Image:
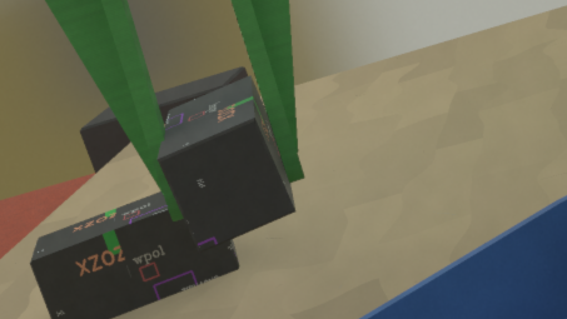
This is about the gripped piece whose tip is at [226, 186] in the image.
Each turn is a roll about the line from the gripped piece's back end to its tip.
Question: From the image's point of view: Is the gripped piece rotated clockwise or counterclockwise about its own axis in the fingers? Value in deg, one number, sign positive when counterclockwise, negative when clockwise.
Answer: +5.8
